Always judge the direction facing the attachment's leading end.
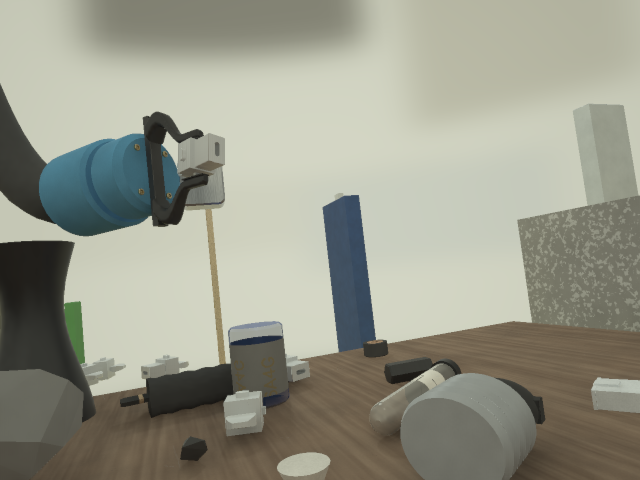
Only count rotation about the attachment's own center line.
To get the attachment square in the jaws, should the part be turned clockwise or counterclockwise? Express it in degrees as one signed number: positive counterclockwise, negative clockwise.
7.0
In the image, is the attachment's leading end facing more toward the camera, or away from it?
Toward
